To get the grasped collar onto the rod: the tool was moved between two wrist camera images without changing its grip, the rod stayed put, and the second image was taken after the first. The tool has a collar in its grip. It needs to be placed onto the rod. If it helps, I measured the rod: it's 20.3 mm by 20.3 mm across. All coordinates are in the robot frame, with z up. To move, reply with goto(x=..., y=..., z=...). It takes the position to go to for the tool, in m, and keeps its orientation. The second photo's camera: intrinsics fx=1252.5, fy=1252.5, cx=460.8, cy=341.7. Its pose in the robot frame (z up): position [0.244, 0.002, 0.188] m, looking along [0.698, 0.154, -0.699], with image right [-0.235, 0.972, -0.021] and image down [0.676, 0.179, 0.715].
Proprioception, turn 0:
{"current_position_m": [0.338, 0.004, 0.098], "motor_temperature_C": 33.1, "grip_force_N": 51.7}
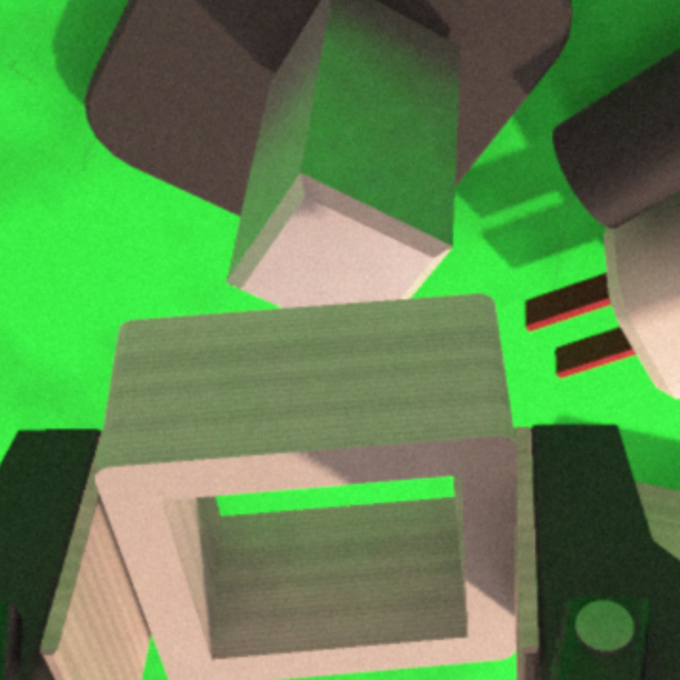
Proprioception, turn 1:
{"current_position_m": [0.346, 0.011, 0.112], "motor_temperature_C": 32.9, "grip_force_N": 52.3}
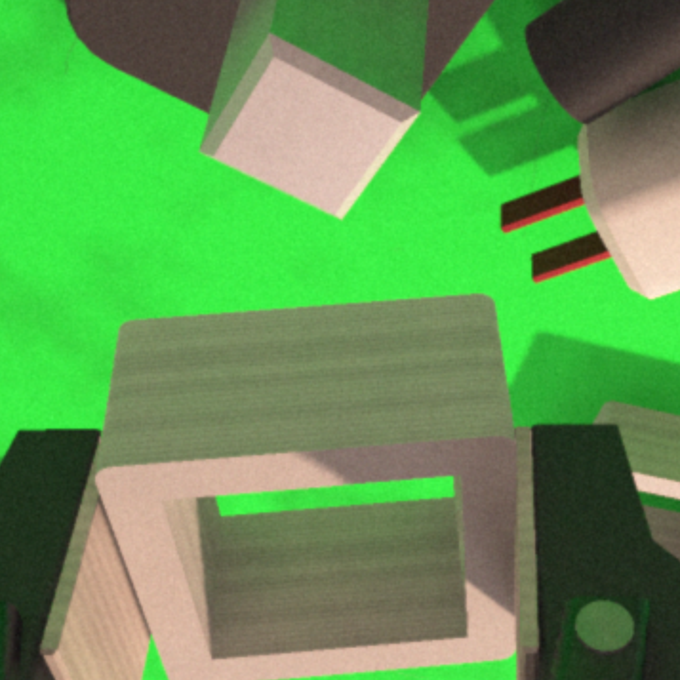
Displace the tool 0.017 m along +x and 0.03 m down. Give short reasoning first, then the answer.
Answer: Now at [0.346, 0.011, 0.112]
Move by [0.017, 0.000, -0.030]
x: 0.346 + 0.017 = 0.363
y: 0.011 + 0.000 = 0.011
z: 0.112 - 0.030 = 0.082
=> goto(x=0.363, y=0.011, z=0.082)
